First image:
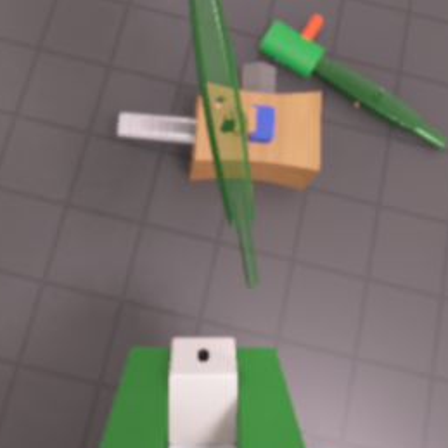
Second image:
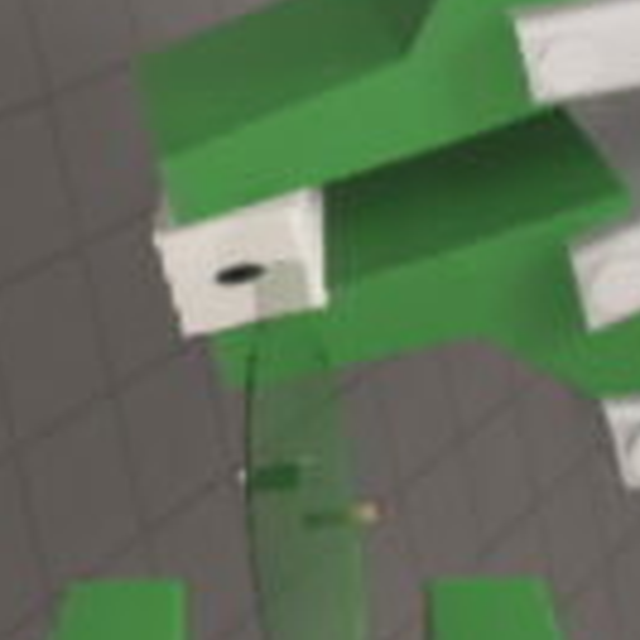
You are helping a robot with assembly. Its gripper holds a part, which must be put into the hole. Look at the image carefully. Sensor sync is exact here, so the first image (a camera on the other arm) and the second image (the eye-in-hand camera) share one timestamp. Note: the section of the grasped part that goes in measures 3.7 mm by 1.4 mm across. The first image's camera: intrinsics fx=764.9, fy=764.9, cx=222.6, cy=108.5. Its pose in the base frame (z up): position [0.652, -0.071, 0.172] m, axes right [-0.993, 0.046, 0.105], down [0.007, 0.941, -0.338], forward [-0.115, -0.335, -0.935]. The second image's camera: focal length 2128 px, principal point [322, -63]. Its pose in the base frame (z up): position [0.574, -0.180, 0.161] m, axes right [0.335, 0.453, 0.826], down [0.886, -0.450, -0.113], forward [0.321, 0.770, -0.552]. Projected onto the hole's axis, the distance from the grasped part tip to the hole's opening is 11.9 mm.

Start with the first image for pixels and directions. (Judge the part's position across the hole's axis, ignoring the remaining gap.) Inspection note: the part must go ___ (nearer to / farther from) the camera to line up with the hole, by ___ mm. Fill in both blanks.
Farther from, 4.4 mm

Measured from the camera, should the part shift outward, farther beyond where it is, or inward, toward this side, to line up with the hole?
Outward

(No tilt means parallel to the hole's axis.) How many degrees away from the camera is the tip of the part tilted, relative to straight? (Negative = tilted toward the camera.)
2°

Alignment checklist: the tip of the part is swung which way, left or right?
right
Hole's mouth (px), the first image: [203, 355]
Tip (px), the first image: [252, 283]
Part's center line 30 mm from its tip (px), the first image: [211, 40]
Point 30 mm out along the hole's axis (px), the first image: [205, 129]
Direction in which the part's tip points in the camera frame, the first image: [0.16, 0.97, 0.19]
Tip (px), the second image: [279, 268]
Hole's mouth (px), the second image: [239, 274]
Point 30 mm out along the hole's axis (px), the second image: [226, 519]
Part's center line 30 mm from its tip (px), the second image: [311, 612]
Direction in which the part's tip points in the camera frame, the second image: [-0.08, -0.49, 0.87]
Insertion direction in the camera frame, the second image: [-0.01, -0.34, 0.94]
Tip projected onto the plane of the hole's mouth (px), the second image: [280, 188]
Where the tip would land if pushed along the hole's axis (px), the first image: [251, 373]
